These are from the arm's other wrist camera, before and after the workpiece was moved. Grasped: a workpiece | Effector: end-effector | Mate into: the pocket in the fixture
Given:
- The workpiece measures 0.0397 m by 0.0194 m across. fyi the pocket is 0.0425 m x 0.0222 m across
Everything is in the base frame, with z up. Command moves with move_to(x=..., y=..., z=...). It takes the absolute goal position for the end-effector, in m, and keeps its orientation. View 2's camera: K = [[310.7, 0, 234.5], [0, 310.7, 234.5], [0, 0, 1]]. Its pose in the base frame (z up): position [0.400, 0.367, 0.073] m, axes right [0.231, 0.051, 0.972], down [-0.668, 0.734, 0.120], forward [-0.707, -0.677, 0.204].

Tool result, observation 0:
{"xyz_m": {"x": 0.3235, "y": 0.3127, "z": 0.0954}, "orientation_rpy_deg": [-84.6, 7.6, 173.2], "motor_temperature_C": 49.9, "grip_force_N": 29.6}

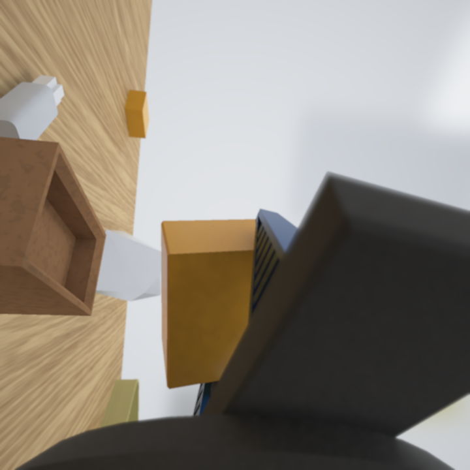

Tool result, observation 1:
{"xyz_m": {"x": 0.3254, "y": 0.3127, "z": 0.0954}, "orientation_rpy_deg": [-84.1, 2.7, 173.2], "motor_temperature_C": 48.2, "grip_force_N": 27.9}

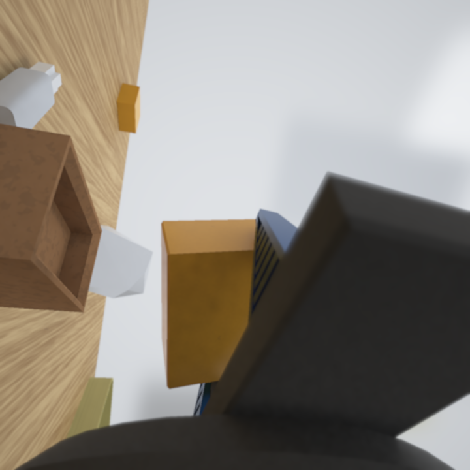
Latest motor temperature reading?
48.2 C
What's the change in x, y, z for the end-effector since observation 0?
{"x": 0.0019, "y": 0.0000, "z": 0.0000}
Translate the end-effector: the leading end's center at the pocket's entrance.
move_to(x=0.3298, y=0.2978, z=0.0709)
